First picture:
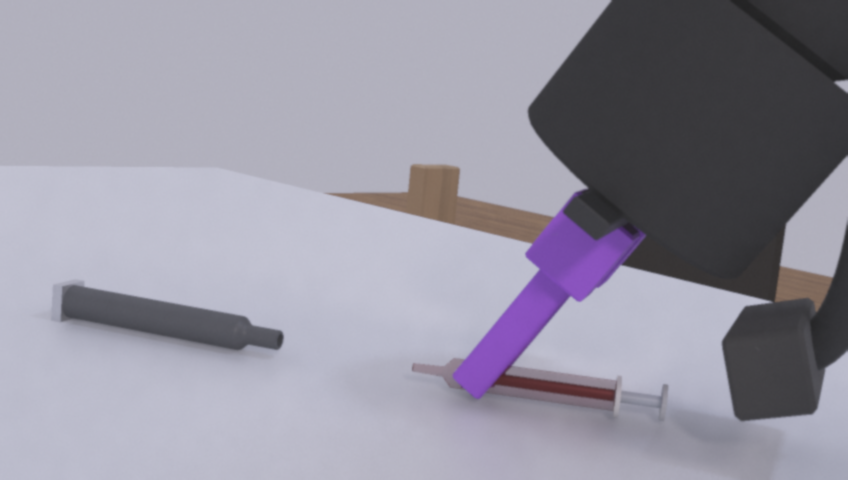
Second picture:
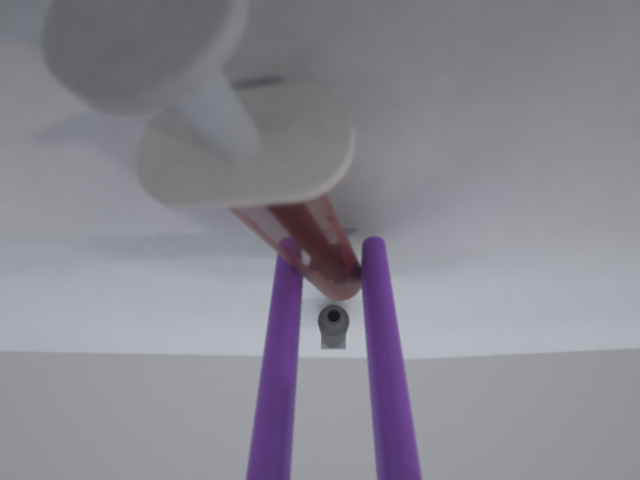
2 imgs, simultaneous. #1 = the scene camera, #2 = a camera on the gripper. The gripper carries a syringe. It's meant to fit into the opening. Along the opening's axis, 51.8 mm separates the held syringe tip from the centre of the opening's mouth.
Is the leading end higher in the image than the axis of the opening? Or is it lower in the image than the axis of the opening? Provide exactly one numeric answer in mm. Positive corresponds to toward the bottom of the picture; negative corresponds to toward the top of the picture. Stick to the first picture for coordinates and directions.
1
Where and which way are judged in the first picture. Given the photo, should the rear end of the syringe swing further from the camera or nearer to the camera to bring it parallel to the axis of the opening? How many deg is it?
Nearer, 10°
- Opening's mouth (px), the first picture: (279, 340)
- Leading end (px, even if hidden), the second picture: (349, 289)
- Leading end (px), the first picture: (412, 367)
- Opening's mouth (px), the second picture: (333, 315)
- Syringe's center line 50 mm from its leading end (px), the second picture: (295, 217)
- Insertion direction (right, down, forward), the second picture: [0.03, 0.30, 0.95]
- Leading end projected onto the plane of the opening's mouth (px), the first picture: (275, 341)
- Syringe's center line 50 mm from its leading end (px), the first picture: (560, 388)
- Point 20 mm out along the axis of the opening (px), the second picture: (333, 307)
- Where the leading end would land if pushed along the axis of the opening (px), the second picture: (343, 316)
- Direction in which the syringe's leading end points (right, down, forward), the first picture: [-0.98, -0.12, 0.15]
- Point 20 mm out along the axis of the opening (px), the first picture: (331, 350)
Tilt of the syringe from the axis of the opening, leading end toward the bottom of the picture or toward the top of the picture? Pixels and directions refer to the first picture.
Down
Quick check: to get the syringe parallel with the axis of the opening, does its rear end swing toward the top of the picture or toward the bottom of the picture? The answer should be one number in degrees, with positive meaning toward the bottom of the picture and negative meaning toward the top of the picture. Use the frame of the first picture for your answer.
3
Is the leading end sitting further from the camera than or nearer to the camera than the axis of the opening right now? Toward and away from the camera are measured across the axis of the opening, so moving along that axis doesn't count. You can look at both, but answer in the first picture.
Nearer
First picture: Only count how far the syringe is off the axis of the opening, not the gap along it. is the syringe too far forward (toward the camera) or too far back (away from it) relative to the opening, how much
too far forward, 4 mm
